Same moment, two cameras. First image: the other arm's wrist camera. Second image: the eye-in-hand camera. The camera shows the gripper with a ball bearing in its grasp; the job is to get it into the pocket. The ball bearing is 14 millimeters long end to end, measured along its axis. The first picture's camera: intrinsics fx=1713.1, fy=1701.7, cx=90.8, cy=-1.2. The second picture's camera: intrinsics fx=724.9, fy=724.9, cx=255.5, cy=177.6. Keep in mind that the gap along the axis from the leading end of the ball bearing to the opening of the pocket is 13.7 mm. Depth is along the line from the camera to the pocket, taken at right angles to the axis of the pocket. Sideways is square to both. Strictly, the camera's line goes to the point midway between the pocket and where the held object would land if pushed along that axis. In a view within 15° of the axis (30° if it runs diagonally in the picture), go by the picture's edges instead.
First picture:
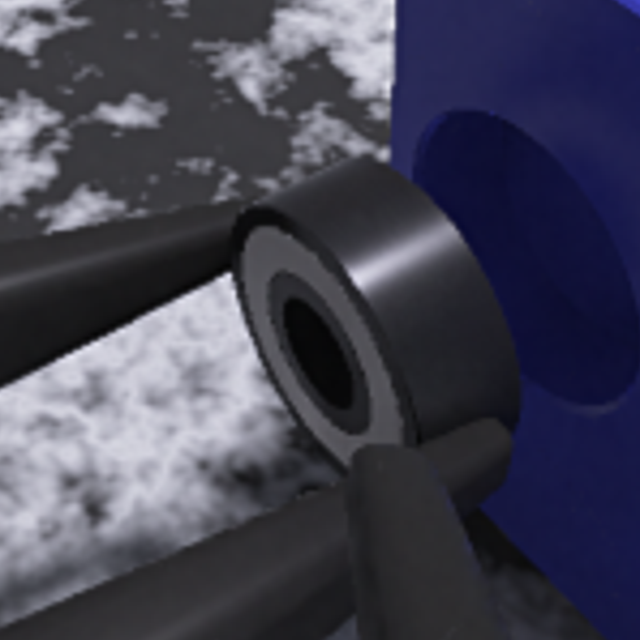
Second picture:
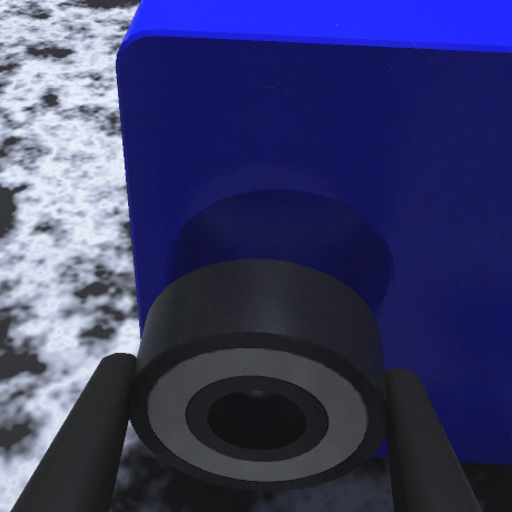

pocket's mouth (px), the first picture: [518, 261]
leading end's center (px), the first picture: [414, 302]
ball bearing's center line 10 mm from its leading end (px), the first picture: [345, 338]
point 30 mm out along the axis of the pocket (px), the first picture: [314, 368]
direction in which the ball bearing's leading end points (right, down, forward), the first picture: [0.87, -0.36, 0.34]
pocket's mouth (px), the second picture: [279, 280]
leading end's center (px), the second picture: [262, 345]
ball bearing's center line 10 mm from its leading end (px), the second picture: [258, 398]
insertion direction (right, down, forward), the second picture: [0.05, -0.59, 0.81]
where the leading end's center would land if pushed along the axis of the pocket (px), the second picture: [265, 284]
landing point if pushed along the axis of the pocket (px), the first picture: [504, 256]

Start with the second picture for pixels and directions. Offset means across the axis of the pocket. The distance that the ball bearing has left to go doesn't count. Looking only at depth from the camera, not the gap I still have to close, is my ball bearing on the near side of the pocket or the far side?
It's on the far side.

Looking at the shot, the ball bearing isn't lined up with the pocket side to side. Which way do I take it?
Right

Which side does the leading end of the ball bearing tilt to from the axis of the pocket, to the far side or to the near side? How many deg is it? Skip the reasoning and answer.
near side, 1°

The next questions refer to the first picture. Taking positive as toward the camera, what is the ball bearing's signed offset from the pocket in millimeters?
-2 mm
